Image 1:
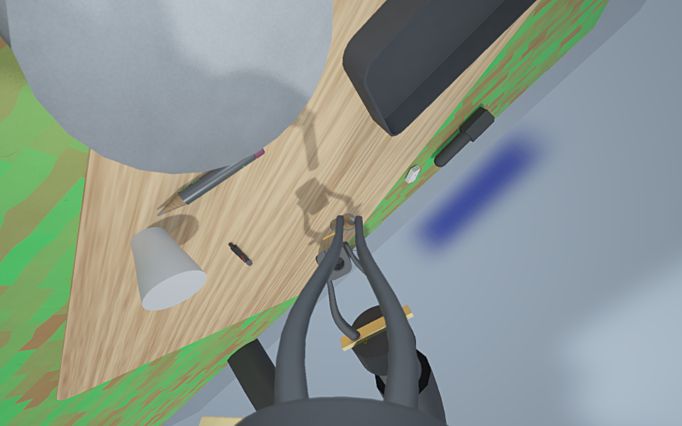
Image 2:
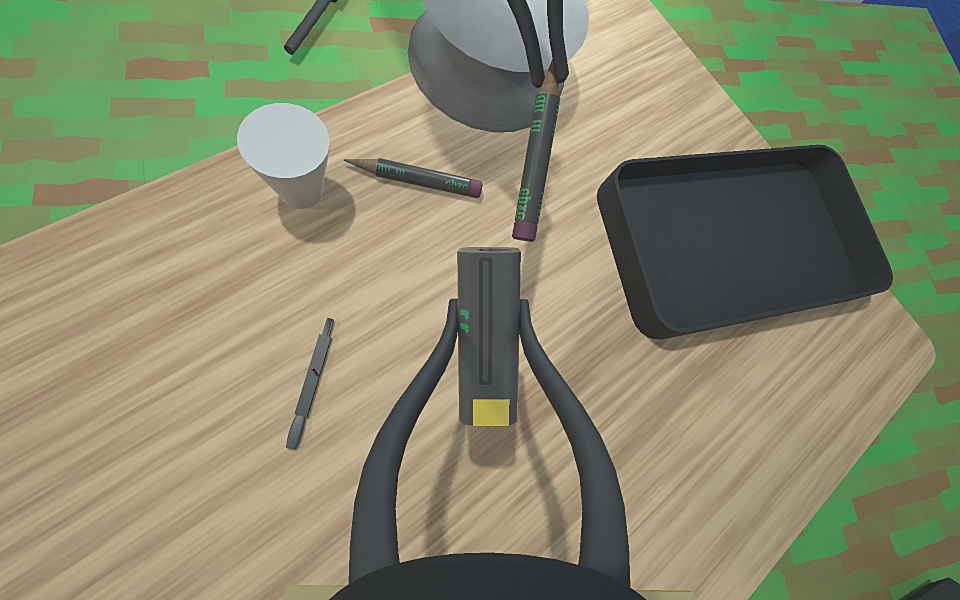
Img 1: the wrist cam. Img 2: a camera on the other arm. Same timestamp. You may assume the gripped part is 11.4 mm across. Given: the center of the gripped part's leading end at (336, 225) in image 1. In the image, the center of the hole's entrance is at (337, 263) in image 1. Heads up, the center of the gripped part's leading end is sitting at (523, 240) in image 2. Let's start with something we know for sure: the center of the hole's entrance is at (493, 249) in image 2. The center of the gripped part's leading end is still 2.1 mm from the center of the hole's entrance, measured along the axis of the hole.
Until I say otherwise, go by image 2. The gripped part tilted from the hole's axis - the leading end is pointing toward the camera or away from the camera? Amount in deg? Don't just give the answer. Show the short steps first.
If it were straight, the gripped part would be seen about 87° from end-on
It's seen about 93° from end-on
Its tail end leans 93 - 87 = 6° away from the camera, so its leading end points toward the camera
=> Toward, 6°

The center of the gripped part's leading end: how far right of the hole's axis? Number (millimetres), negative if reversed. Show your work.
Leading end at (523, 240), hole at (493, 249)
Gap along the axis ≈ 2.1 mm
Pushed straight in, it lands at (523, 244)
Its miss has a component of 29.5 px right
Scale that way ≈ 2.24 px/mm
Offset = 29.5 / 2.24 = 13.2 mm
=> 13.2

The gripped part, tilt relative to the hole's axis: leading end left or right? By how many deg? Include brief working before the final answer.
Leading end at (523, 240)
50 mm back along its center line: (541, 134)
If it were straight, that would be at (525, 130)
The difference has a component of 17.1 px right
At about 2.17 px/mm, that's 17.1 / 2.17 = 7.9 mm
Its tail end leans asin(7.9 / 50) = 9° that way, so its leading end points left
=> Left, 9°

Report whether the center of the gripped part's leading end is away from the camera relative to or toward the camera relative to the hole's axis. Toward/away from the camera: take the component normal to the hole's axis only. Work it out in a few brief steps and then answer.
Image 2: leading end at (523, 240), hole at (493, 249)
Image 1: leading end at (336, 225), hole at (337, 263)
Let g be the gap along the axis, d the offset away from image 2's camera, and s the offset to the right in image 2
s ≈ 13.2 mm
In image 2 it looks 4.6 mm out along the axis: 1.0 g + 0.08 d = 4.6
In image 1 it looks -32.2 mm out along the axis: 0.24 g - 0.91 d - 0.34 s = -32.2
Solving: g = 2.1 mm, d = 31.0 mm
=> Away
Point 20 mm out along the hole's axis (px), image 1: (337, 269)
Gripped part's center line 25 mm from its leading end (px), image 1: (340, 224)
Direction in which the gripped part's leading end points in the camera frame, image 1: [-0.13, 0.07, 0.99]
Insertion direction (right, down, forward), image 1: [-0.03, -0.09, 1.00]
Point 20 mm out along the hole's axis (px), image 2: (493, 200)
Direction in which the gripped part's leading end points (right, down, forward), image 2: [-0.17, 0.98, 0.10]
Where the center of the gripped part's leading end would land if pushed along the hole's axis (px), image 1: (336, 225)

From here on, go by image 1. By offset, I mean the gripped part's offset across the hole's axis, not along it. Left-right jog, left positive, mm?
-0.8 mm

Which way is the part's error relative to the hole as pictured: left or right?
Left

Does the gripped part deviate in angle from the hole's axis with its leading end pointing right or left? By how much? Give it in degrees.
Left, 6°

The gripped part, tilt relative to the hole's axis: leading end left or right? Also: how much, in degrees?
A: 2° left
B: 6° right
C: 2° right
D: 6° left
D
